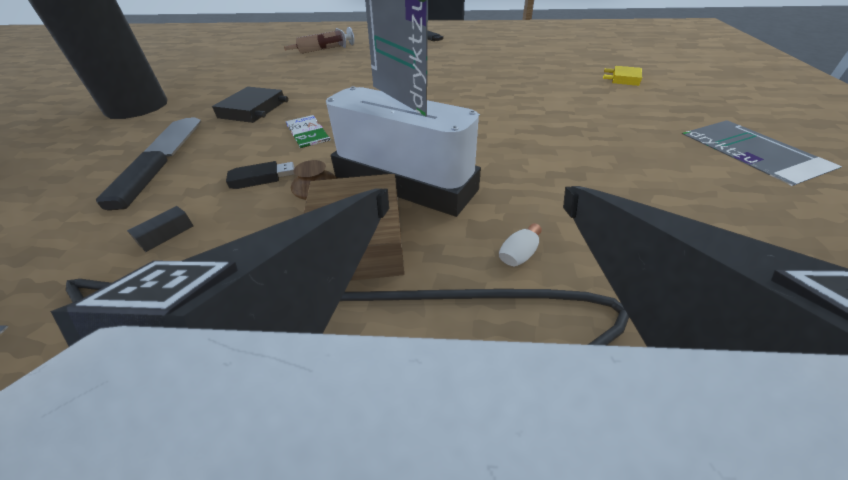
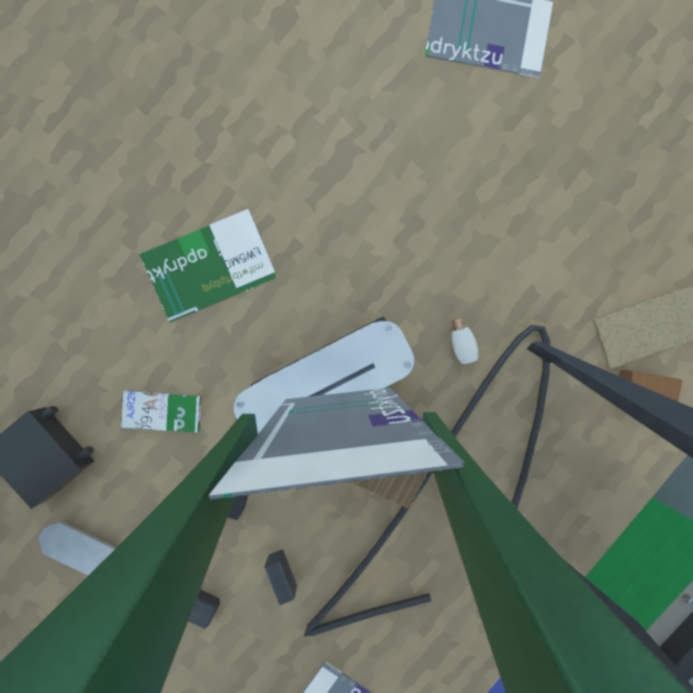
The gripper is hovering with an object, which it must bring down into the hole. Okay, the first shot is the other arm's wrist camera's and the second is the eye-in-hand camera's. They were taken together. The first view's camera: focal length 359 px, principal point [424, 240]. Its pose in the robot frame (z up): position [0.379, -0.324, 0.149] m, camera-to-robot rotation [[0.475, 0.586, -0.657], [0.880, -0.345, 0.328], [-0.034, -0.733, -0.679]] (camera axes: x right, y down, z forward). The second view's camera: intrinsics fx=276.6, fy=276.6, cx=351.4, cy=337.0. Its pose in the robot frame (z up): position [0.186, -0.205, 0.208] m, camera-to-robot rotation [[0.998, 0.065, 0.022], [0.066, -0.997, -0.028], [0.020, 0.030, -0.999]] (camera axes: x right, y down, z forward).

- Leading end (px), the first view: [398, 100]
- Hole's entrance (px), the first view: [396, 109]
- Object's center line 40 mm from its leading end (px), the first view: [394, 23]
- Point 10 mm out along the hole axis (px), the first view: [395, 92]
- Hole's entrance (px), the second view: [328, 388]
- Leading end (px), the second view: [338, 393]
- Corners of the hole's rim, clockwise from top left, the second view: [281, 409], [373, 362], [375, 367], [284, 414]
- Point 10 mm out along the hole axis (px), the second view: [327, 392]
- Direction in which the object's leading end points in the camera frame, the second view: [-0.05, -0.01, 1.00]
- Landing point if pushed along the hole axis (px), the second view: [338, 390]
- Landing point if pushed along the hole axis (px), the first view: [399, 112]

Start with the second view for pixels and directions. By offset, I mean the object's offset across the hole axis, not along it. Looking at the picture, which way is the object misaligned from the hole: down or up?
Down

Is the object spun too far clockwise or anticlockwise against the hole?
clockwise

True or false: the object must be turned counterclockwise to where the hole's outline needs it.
True

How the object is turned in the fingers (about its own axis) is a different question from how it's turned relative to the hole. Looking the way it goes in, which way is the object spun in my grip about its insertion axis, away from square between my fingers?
Counterclockwise

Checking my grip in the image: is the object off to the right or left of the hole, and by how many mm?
Right, 5.3 mm

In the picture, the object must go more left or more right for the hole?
More left

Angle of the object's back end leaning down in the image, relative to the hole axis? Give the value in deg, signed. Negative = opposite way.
-1

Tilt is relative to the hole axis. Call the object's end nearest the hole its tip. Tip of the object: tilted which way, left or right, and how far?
2° to the left

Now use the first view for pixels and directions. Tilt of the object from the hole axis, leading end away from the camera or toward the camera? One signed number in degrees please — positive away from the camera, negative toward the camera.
1
